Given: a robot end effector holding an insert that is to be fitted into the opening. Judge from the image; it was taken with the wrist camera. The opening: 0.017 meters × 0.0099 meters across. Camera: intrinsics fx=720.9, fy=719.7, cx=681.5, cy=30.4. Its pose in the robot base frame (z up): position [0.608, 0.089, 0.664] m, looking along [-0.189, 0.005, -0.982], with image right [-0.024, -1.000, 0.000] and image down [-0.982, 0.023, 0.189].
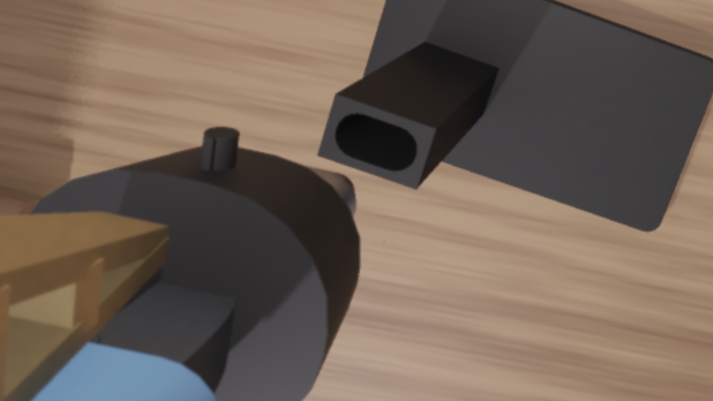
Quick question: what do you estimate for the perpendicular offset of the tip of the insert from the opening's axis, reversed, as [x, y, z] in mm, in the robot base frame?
[0.0, -0.1, 0.0]
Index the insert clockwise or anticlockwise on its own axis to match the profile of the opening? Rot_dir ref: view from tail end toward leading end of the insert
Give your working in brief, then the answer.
Across its leading end, its midline runs from [286, 180] to [354, 194]
Matched to the opening, that would run from [287, 176] to [353, 198]
So it's rolled about 7° anticlockwise
Answer: clockwise
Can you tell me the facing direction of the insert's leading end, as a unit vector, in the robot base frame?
[0.00, 0.00, -1.00]
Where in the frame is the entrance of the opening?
[376, 142]
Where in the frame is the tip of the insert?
[320, 187]
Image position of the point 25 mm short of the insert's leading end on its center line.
[232, 259]
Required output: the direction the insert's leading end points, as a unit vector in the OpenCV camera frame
[0.00, -0.19, 0.98]
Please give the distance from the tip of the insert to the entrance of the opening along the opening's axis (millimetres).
22.9
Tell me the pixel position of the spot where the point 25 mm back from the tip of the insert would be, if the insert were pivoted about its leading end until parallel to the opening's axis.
[232, 259]
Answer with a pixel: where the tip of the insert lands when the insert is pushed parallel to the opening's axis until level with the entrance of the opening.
[375, 142]
